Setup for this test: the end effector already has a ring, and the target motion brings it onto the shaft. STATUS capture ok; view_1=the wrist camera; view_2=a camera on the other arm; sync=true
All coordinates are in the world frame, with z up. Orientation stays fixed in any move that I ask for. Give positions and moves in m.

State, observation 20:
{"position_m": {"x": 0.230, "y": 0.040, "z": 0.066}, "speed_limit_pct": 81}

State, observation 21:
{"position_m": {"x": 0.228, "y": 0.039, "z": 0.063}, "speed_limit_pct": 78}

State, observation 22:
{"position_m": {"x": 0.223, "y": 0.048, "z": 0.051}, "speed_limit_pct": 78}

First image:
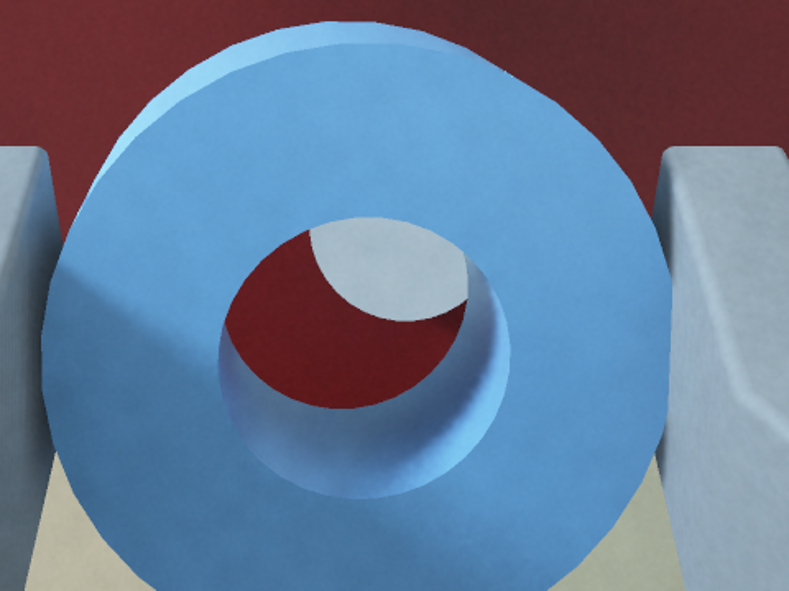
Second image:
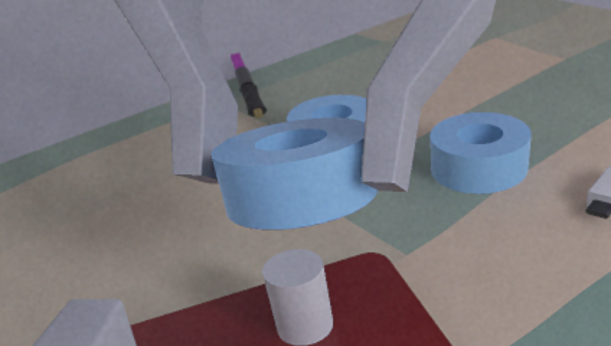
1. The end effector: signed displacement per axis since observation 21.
{"x": -0.005, "y": 0.009, "z": -0.012}
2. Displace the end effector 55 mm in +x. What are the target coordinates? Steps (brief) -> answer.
Now at {"x": 0.223, "y": 0.048, "z": 0.051}
Move by {"x": 0.055, "y": 0.000, "z": 0.000}
x: 0.223 + 0.055 = 0.278
y: 0.048 + 0.000 = 0.048
z: 0.051 + 0.000 = 0.051
Answer: {"x": 0.278, "y": 0.048, "z": 0.051}
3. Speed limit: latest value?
78%
